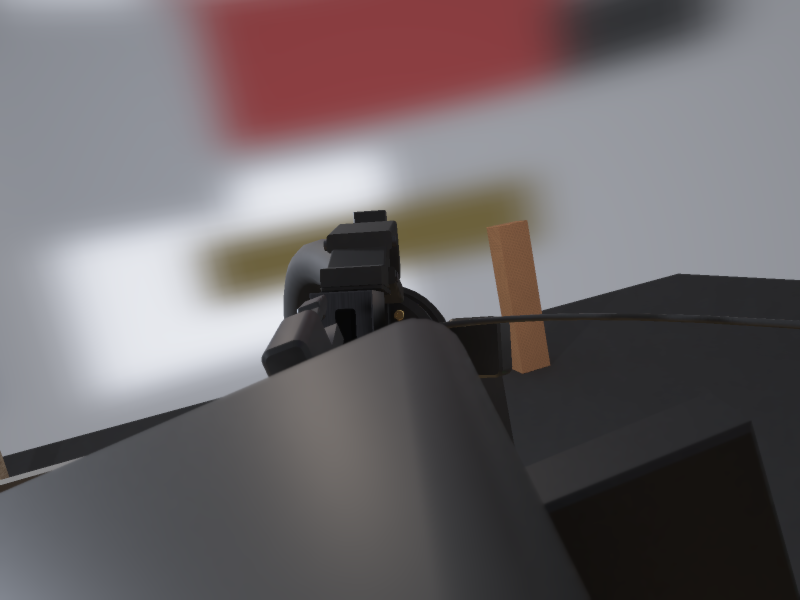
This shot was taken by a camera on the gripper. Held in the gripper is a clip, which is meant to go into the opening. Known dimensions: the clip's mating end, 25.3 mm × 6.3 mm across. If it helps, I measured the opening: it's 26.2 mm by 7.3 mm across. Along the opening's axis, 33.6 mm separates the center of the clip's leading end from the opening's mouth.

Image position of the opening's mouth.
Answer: [346, 346]
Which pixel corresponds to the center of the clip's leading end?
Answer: [330, 334]
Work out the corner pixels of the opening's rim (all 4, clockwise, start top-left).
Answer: [334, 309], [355, 308], [358, 384], [338, 384]
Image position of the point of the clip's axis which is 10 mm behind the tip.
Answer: [327, 346]
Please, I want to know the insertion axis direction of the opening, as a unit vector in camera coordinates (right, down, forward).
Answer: [0.12, 0.01, 0.99]
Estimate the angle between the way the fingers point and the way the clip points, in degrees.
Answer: 0
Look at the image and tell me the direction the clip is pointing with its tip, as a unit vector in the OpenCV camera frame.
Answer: [-0.05, -0.25, 0.97]
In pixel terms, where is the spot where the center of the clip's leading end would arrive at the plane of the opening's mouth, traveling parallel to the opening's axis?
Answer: [354, 329]
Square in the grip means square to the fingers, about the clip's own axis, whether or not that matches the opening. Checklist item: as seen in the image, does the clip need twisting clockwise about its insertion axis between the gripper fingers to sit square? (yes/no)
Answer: No
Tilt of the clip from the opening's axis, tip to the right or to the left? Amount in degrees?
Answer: 10° left
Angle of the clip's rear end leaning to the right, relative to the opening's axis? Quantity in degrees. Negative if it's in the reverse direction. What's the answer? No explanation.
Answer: +10
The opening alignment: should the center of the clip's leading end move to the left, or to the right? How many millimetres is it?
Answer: 2.8 mm left
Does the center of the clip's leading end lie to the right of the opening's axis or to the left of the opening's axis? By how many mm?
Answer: 2.8 mm right
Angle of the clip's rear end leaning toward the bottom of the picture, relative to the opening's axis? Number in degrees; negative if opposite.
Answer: +16
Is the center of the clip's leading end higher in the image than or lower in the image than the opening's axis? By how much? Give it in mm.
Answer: 5.9 mm higher
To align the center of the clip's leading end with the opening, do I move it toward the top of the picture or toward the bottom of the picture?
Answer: Down
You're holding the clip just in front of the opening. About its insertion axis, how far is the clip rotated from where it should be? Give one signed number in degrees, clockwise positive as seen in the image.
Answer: -18°
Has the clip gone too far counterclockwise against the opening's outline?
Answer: Yes
